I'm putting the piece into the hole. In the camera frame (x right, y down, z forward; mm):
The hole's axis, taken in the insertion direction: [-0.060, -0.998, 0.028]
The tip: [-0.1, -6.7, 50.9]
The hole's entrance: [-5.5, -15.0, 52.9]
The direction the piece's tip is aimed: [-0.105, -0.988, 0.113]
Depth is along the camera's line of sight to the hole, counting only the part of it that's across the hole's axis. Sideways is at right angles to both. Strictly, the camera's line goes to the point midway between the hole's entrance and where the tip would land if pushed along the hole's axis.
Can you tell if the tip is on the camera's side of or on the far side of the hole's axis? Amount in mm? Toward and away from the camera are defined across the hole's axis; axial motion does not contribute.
camera's side, 2.0 mm
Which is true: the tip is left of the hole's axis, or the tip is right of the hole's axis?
right
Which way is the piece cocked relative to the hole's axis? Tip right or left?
left
